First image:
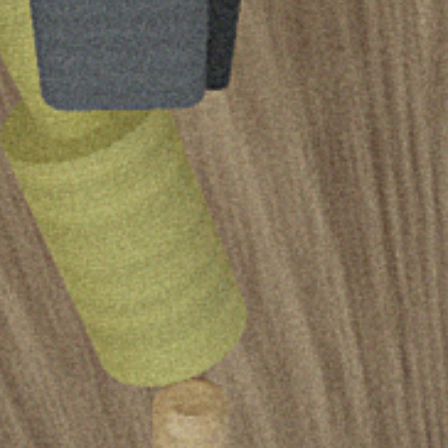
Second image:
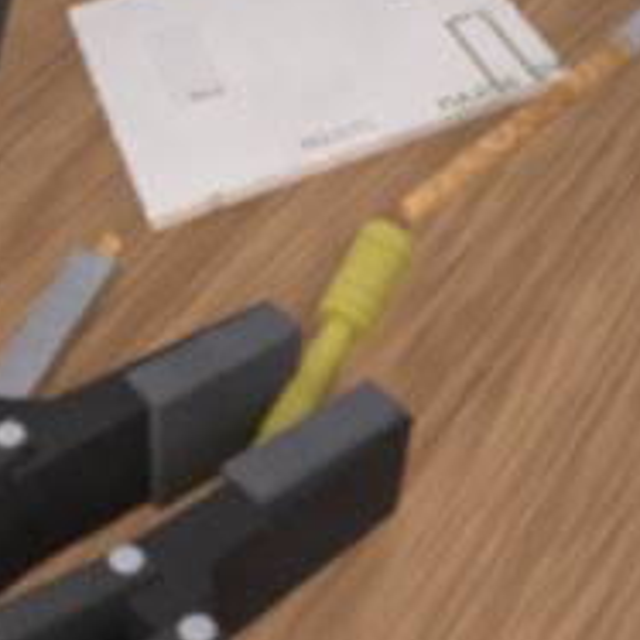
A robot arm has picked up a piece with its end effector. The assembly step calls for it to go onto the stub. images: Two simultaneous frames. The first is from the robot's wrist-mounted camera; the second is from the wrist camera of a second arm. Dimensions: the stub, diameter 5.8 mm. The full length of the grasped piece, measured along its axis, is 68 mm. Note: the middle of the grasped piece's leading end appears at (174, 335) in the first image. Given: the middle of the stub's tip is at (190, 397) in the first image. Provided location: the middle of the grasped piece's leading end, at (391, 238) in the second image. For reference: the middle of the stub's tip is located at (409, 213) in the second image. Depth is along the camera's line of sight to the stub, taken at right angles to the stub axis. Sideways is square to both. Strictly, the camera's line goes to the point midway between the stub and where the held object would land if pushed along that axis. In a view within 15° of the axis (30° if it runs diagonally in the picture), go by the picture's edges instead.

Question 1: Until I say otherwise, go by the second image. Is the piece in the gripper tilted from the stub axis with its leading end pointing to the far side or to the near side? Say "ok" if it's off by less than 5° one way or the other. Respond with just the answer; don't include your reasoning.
ok

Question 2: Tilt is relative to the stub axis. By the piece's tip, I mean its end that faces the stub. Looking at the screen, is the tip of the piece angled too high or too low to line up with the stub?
Too high

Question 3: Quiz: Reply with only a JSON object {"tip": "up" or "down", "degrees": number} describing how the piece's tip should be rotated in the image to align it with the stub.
{"tip": "down", "degrees": 20}
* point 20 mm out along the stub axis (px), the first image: (190, 212)
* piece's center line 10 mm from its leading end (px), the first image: (129, 229)
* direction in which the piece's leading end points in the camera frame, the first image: [0.29, 0.76, 0.58]
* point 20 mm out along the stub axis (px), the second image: (333, 273)
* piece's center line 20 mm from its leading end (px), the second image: (344, 325)
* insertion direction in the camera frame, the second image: [0.63, -0.53, 0.57]
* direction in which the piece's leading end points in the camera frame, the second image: [0.36, -0.76, 0.53]
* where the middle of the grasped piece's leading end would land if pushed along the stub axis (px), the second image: (413, 220)
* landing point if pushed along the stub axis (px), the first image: (174, 386)
